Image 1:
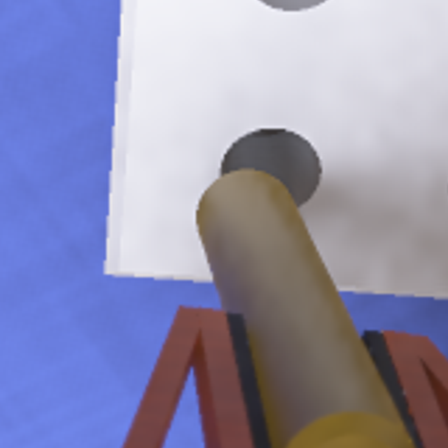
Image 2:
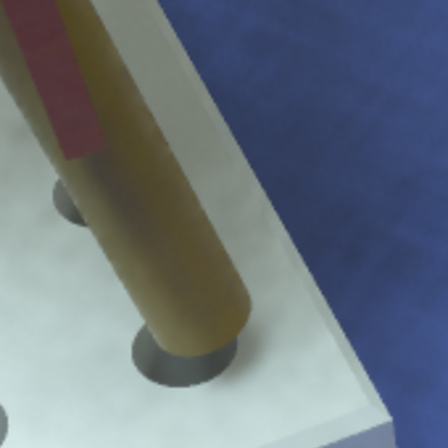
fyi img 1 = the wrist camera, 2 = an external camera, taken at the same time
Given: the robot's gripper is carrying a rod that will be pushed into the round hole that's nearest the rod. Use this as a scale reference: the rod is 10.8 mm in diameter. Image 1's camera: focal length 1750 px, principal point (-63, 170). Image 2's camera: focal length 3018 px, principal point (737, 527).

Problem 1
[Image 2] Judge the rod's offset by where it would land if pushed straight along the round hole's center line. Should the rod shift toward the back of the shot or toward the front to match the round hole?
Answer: Toward the back
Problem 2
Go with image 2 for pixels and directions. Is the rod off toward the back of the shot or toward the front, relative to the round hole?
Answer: Toward the front
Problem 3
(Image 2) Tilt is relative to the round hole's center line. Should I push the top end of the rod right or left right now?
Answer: Right
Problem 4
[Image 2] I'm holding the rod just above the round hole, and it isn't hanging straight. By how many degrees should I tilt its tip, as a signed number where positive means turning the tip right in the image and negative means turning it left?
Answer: -12°
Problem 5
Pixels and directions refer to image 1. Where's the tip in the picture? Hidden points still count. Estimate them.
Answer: (243, 212)
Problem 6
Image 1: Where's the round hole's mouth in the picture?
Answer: (270, 172)
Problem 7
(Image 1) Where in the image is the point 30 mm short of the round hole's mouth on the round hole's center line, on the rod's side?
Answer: (284, 322)
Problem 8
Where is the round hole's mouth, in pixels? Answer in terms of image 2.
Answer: (184, 346)
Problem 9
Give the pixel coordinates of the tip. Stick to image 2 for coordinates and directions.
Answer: (206, 323)
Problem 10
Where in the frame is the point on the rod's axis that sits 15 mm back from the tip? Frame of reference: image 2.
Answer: (152, 229)
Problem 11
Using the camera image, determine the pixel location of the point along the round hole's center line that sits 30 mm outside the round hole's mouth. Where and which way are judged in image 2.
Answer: (140, 146)
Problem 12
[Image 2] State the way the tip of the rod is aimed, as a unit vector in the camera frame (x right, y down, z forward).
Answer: [0.22, 0.57, 0.79]
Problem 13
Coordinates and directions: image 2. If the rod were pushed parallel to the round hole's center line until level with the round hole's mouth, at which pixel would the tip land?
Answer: (213, 358)
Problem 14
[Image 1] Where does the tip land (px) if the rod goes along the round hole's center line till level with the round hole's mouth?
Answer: (242, 187)
